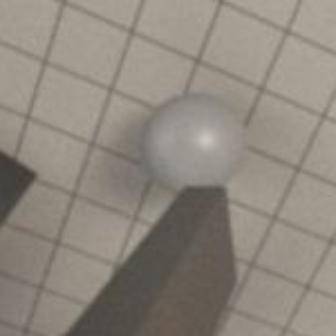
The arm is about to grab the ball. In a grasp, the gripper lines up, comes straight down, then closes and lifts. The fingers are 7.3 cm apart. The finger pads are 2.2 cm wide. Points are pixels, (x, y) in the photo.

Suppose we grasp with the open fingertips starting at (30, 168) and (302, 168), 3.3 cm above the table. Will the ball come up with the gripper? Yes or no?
No
